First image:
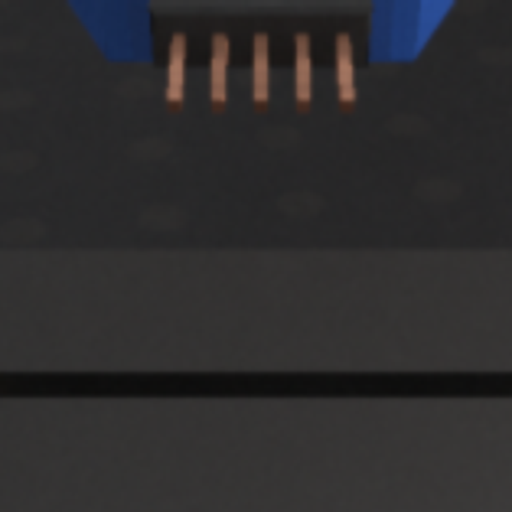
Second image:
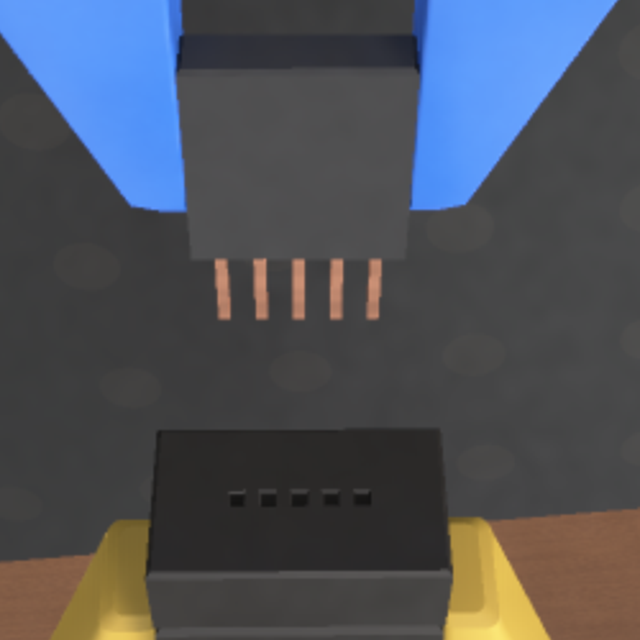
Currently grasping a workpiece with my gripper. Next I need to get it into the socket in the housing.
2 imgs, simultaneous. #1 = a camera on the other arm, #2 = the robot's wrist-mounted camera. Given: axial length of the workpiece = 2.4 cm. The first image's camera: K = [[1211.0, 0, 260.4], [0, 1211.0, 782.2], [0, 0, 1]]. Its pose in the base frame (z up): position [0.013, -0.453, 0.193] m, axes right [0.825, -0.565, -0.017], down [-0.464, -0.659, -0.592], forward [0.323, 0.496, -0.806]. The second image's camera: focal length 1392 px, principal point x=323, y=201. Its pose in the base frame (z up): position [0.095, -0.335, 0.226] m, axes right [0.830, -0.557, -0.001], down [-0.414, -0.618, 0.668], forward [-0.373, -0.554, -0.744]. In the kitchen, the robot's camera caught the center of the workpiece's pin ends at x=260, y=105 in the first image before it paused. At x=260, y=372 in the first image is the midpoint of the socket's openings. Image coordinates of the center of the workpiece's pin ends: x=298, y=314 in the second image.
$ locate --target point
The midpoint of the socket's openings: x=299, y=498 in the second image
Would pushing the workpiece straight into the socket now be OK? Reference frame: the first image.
Yes. It's lined up and straight, so guide it straight in.
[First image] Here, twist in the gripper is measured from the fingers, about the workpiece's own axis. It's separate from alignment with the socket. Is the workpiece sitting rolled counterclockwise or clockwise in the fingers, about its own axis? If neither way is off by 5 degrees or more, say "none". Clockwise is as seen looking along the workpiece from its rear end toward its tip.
none
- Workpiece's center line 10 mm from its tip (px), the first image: x=260, y=18
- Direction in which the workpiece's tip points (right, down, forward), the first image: [0.00, 0.85, -0.53]
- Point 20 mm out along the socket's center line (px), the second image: x=298, y=346
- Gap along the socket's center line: 23.6 mm
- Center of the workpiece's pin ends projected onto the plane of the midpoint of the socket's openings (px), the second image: x=299, y=498
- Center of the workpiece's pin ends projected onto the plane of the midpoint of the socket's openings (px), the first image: x=260, y=372
